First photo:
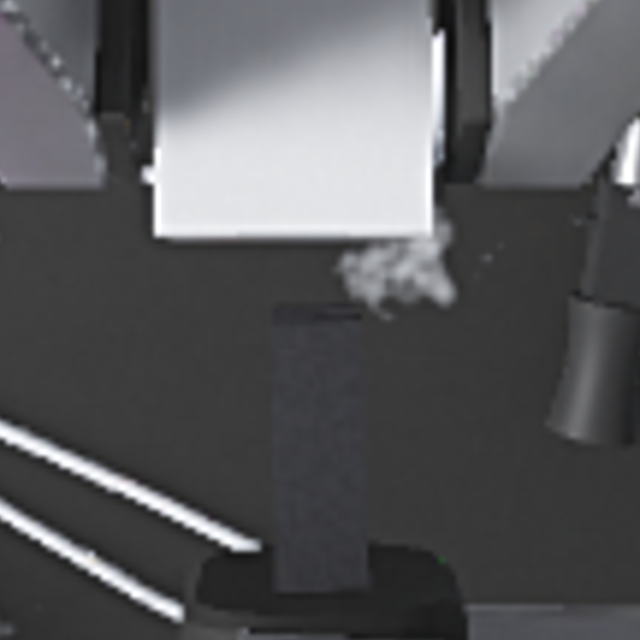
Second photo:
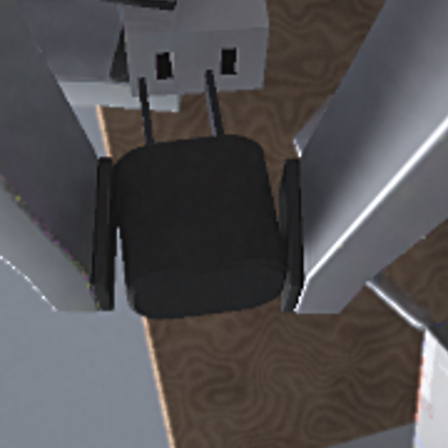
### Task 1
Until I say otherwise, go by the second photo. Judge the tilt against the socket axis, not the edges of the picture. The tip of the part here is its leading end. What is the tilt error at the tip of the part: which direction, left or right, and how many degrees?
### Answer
Left, 3.1°
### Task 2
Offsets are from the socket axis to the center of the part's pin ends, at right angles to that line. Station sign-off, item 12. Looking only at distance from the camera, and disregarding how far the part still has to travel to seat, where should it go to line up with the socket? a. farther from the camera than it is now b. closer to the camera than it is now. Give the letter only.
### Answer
a
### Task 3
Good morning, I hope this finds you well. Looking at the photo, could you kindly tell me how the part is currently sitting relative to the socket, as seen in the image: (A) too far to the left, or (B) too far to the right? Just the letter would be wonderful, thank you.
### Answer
A
